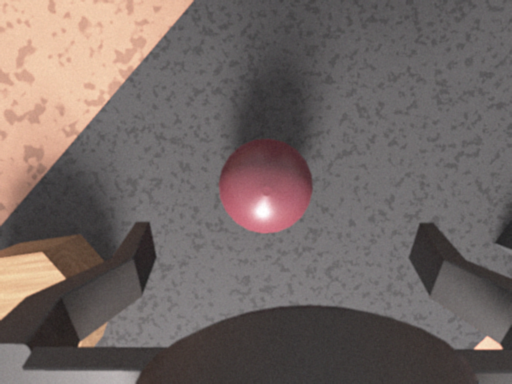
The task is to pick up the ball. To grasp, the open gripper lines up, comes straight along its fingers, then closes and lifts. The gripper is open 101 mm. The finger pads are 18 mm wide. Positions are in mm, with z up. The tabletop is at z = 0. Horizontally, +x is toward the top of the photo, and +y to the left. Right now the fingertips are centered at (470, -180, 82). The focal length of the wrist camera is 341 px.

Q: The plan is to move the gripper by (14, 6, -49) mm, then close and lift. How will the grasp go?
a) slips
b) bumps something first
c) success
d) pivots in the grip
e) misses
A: c
